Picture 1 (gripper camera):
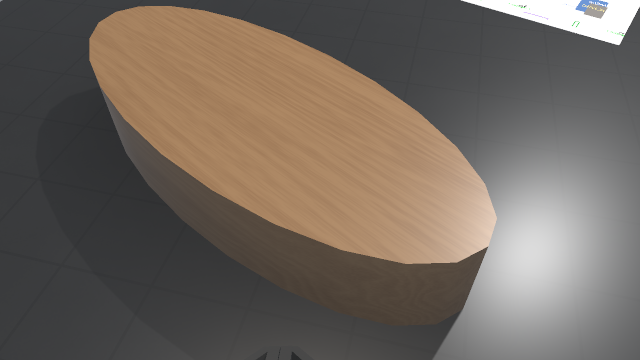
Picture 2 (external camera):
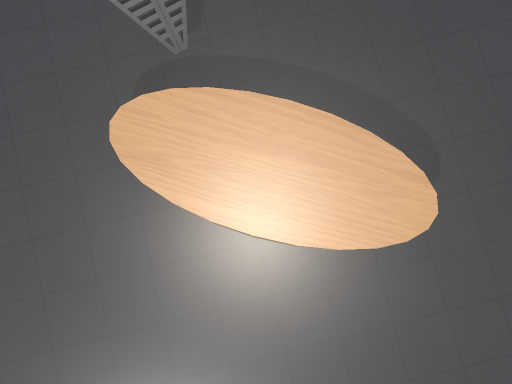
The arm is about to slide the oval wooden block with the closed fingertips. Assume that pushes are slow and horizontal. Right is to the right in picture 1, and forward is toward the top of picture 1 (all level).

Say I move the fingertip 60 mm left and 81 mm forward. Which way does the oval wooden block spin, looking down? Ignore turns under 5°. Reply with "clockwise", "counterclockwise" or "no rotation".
no rotation

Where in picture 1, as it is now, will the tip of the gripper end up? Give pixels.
(139, 154)

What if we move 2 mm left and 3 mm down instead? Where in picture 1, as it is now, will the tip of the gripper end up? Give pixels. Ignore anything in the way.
(275, 358)

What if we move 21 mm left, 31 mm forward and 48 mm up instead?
(194, 151)
